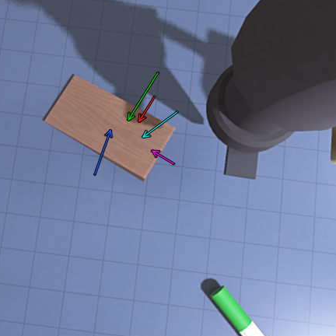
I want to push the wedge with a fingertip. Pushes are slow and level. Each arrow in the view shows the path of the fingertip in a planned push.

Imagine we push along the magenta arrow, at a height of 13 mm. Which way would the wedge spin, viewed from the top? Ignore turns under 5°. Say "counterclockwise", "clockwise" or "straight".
straight

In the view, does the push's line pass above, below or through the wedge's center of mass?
Through it

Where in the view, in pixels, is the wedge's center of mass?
[121, 133]

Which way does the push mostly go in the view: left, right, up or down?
left
